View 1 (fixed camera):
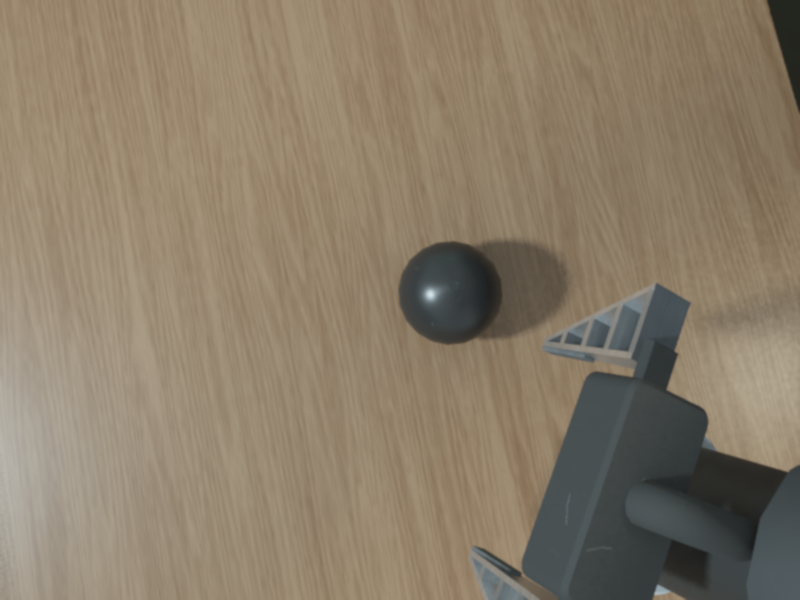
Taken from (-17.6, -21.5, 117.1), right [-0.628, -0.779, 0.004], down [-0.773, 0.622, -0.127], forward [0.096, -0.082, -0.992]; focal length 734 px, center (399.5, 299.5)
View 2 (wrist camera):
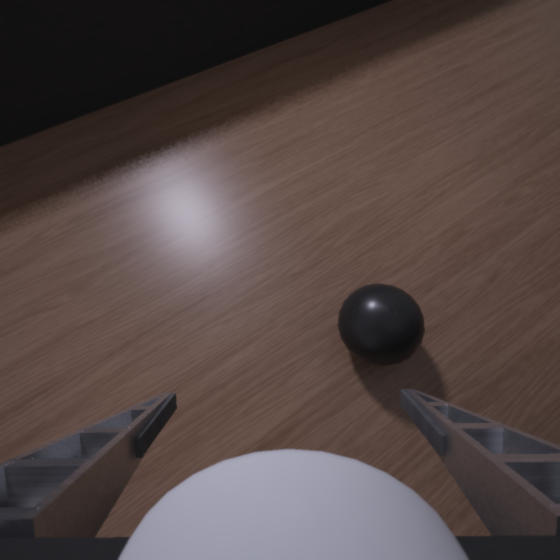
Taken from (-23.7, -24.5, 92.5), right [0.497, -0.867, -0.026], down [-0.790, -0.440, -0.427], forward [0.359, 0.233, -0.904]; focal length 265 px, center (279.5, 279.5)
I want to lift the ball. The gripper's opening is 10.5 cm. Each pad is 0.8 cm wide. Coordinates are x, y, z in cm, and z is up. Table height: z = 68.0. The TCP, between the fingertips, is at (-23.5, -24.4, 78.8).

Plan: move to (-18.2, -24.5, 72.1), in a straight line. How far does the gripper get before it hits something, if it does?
About 6.6 cm

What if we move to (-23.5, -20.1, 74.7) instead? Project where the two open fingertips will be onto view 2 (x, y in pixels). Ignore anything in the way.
(150, 366) and (311, 363)

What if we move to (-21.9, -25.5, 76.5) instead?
(225, 385) and (413, 382)
